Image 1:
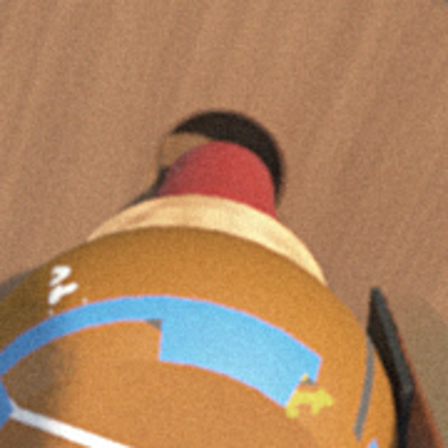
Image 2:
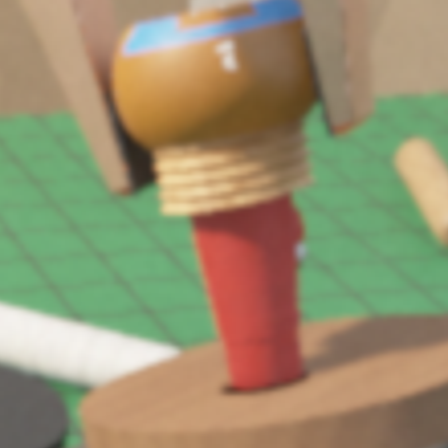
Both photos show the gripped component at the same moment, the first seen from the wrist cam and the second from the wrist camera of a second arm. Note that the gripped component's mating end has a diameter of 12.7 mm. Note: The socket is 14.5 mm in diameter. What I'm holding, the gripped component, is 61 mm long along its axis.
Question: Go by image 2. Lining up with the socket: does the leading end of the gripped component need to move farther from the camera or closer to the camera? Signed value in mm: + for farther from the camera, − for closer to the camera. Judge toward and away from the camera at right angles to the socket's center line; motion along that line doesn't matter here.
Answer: -2.0

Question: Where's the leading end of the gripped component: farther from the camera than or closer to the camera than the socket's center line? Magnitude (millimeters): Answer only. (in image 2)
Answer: farther, 2.0 mm
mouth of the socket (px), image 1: (218, 175)
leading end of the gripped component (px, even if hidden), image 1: (218, 192)
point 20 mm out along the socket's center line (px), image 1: (203, 249)
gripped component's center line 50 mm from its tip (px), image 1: (174, 433)
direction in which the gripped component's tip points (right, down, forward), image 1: [0.11, -0.50, 0.86]
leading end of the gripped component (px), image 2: (267, 378)
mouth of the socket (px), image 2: (264, 382)
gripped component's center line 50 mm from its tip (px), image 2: (220, 79)
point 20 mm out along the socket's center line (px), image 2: (245, 266)
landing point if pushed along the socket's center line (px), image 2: (267, 379)
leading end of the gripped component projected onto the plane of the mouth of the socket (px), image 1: (218, 192)

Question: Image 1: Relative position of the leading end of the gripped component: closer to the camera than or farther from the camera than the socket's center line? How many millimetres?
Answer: farther, 2.0 mm

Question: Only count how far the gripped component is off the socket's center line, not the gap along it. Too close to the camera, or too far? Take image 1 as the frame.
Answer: Too far.
